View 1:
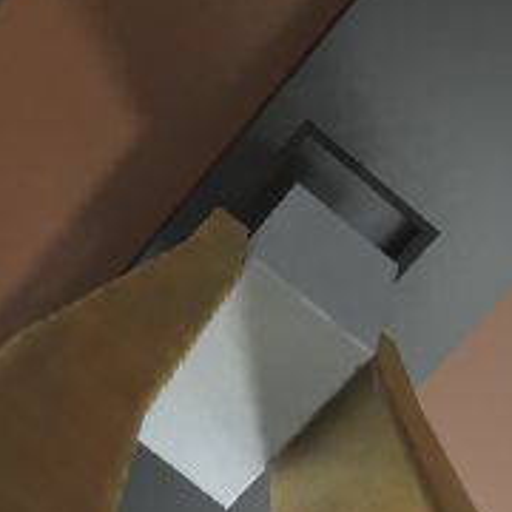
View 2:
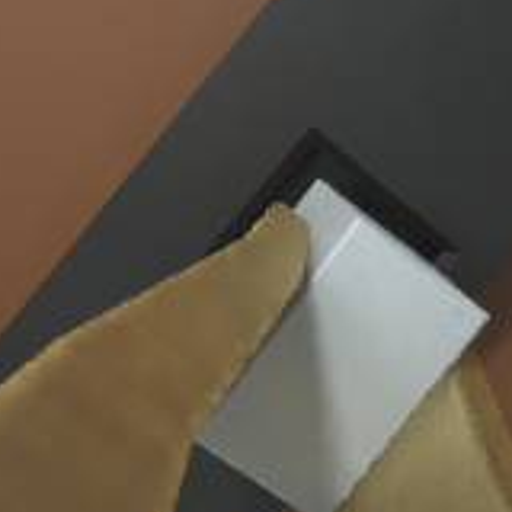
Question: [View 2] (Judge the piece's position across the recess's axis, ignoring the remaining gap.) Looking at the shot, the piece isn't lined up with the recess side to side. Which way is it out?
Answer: Right
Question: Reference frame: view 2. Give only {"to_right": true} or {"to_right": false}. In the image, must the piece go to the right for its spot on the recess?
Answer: {"to_right": false}
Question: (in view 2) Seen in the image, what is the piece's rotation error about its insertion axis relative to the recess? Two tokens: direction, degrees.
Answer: anticlockwise 2
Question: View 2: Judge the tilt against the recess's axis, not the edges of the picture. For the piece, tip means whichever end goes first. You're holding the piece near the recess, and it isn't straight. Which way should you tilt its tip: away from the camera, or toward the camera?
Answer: toward
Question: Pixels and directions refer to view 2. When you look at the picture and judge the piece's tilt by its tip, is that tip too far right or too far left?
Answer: The tip is too far left.
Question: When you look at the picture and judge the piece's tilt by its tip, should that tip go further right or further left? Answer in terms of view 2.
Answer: The tip should go further right.
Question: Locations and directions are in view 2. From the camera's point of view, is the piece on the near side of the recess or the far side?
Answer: The near side.
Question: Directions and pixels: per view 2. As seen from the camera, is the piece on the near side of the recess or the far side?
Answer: near
